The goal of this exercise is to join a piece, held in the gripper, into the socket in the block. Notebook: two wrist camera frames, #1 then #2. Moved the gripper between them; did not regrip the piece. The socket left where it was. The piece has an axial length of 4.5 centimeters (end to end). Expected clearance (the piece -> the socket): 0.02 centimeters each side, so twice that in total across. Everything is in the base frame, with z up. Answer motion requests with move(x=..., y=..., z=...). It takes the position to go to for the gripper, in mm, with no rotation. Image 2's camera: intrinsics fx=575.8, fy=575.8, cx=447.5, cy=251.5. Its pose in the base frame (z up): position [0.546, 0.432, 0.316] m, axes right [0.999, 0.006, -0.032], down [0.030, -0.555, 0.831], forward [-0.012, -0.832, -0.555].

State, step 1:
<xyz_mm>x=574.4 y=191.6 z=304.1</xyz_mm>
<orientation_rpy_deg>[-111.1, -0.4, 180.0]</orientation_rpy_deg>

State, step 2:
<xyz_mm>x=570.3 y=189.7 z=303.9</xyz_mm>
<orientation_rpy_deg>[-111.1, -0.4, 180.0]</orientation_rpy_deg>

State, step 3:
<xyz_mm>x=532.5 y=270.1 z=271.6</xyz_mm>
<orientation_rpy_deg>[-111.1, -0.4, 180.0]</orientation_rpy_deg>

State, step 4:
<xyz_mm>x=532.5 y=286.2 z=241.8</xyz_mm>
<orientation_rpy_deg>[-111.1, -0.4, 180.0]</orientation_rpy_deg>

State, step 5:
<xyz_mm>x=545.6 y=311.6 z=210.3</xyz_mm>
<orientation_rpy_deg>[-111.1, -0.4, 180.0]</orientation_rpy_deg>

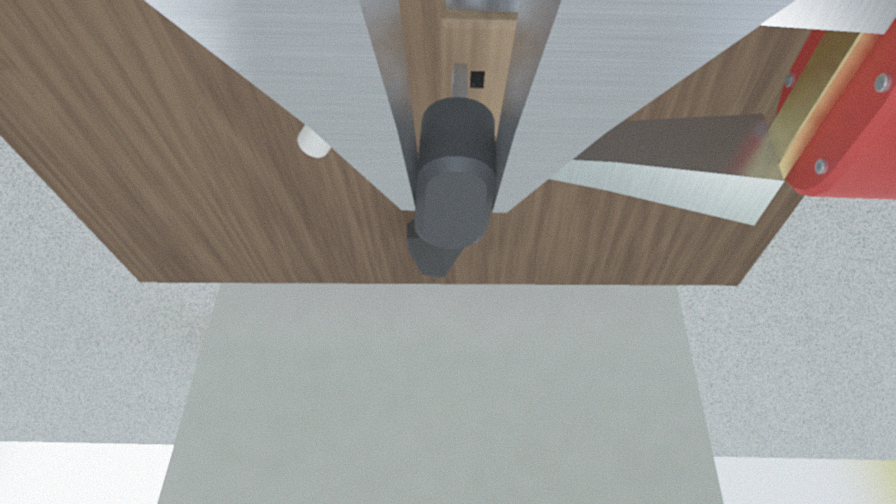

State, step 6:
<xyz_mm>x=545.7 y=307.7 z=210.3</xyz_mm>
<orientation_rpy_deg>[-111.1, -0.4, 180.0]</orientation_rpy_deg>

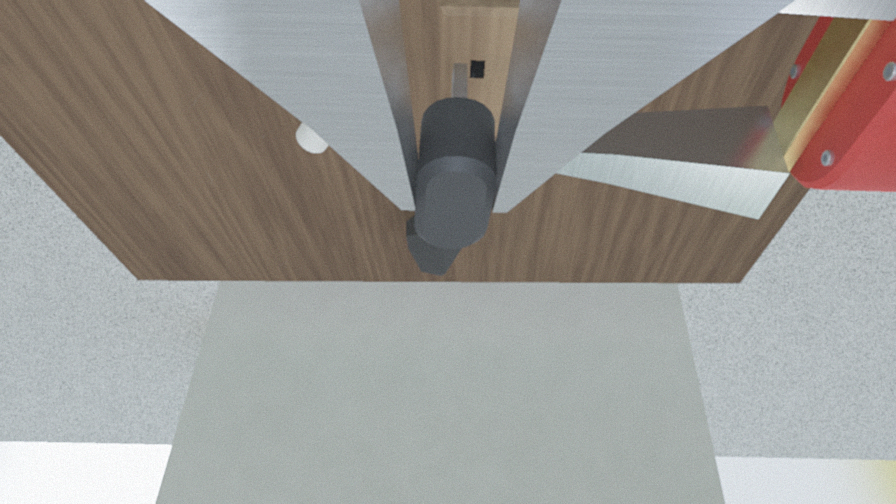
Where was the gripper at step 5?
x=545.6 y=311.6 z=210.3
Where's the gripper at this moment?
x=545.7 y=307.7 z=210.3
